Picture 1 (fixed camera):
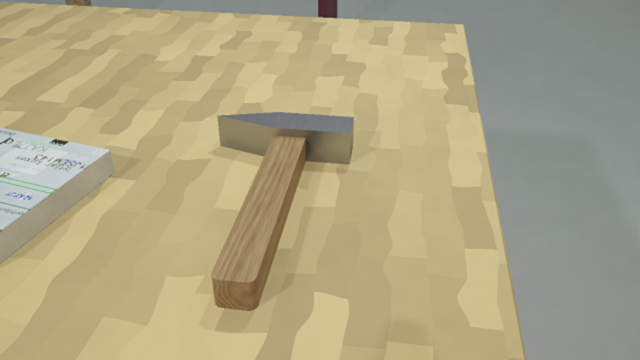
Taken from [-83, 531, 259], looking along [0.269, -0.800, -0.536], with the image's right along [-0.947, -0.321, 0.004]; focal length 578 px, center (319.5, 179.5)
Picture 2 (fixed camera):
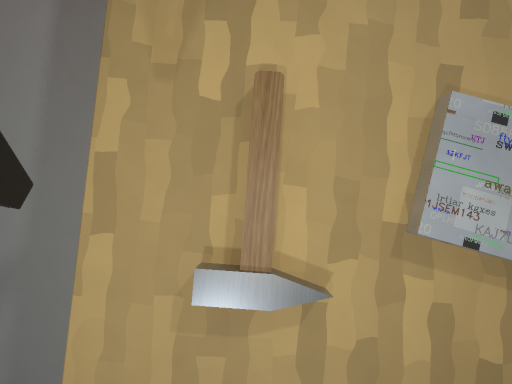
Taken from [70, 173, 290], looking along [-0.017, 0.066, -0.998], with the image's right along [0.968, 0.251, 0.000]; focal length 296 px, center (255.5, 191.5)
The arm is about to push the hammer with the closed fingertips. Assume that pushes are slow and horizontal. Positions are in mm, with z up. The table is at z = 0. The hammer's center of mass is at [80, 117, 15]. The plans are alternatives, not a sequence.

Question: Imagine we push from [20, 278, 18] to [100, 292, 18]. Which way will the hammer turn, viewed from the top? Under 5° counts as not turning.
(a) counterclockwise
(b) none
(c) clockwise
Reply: c

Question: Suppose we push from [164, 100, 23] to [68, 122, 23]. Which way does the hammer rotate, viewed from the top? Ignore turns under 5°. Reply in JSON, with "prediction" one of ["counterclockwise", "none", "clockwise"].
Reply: {"prediction": "counterclockwise"}
